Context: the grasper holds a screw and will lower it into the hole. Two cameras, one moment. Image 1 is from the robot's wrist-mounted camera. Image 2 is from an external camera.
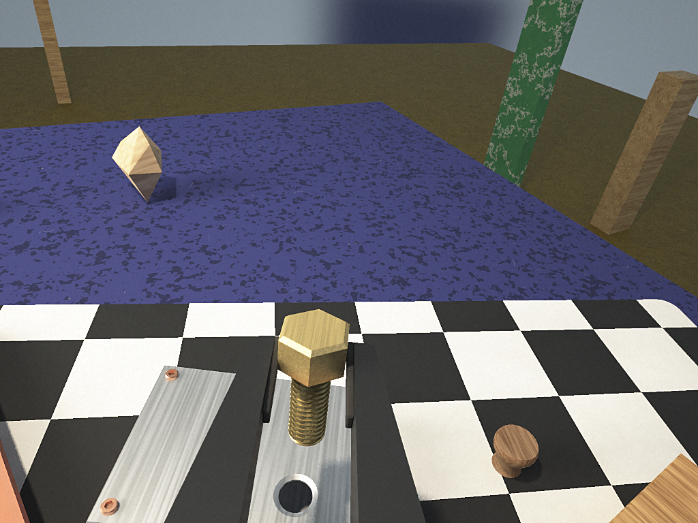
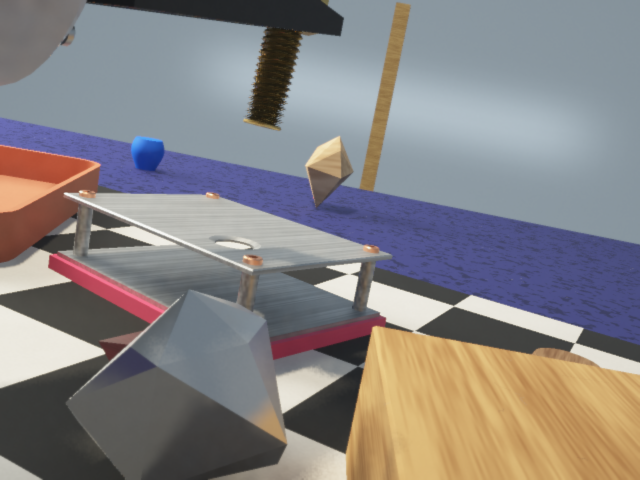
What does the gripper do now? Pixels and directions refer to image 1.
Swing the screw's top 6 deg toward the camera, pivoting on its bottom. Move the screw 2 mm left and 1 mm toward the camera. Then push it straight in.
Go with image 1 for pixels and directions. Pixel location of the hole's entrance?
(295, 494)
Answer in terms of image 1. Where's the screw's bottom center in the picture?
(306, 432)
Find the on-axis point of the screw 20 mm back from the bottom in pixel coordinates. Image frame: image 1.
(310, 385)
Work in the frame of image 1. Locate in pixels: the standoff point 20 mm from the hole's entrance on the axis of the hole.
(298, 463)
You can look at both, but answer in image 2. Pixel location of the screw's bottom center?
(261, 126)
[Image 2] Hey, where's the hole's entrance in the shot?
(235, 242)
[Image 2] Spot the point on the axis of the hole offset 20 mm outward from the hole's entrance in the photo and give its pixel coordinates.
(245, 178)
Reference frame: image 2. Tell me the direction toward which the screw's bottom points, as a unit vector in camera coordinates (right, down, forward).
[-0.24, 0.96, 0.11]
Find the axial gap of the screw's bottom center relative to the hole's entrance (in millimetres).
36 mm
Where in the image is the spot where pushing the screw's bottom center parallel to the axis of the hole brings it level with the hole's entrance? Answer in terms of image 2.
(242, 243)
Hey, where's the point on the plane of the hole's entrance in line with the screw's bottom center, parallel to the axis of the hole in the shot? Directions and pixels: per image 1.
(301, 492)
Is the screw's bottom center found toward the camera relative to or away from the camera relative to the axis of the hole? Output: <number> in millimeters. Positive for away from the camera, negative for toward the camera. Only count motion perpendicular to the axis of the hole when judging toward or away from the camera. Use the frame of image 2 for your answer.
0
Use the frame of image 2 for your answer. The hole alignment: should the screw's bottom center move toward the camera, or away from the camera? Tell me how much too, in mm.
0 mm
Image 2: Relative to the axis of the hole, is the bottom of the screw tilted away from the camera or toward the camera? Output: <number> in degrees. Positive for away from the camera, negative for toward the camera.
-5
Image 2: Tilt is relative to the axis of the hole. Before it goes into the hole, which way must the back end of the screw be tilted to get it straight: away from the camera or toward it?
The back end must be tilted 5° toward the camera.
